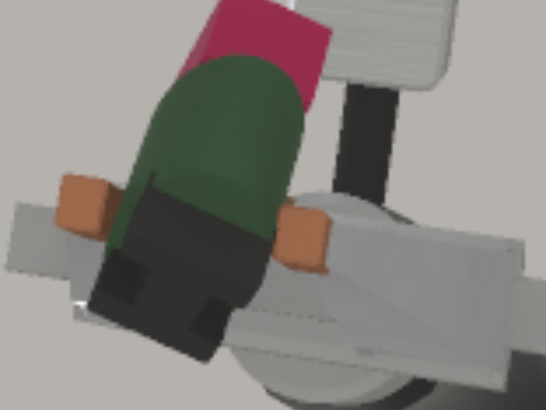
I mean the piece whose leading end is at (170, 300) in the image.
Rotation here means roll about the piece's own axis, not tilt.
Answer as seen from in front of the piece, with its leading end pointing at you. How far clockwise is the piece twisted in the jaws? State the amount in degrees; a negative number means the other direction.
24
